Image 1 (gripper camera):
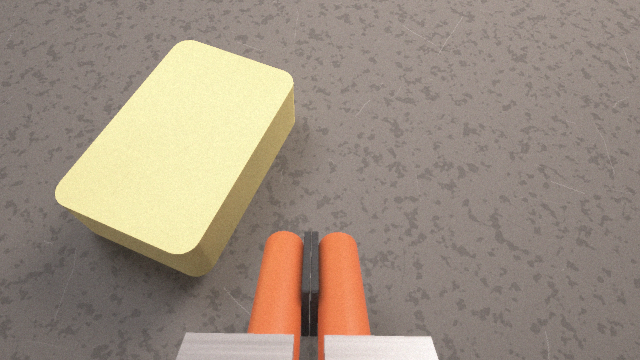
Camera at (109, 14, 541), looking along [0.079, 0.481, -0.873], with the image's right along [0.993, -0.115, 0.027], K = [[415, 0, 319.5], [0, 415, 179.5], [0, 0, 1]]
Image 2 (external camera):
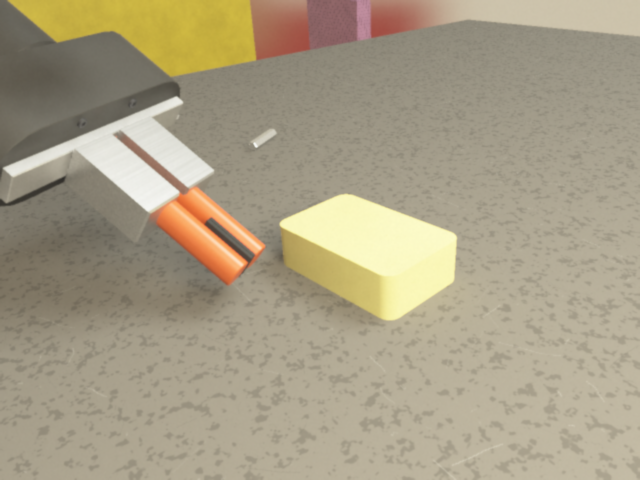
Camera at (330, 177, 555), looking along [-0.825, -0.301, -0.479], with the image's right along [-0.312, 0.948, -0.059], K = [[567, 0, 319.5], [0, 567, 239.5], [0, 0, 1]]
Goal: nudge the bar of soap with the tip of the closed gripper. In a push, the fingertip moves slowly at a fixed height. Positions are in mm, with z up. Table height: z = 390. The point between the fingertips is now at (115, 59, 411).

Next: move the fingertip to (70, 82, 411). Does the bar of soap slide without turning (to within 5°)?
No.

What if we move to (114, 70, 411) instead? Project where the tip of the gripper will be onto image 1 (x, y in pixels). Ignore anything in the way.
(306, 220)

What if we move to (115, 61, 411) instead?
(310, 246)
